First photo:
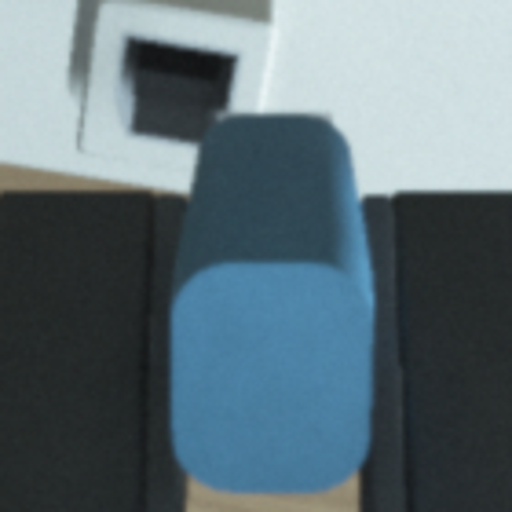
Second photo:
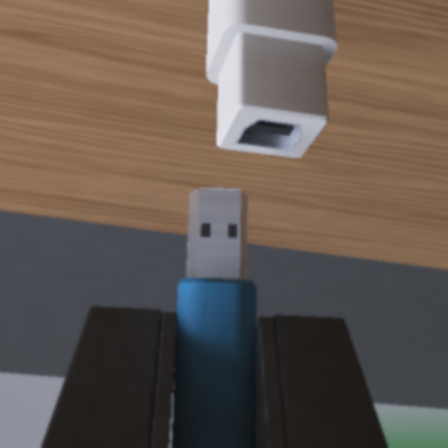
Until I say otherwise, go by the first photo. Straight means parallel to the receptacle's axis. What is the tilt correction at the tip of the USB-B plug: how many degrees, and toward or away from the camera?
10° toward the camera

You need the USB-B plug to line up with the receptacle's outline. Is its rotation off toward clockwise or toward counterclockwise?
It's off toward counterclockwise.

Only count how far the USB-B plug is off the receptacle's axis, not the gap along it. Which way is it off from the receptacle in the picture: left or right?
Right
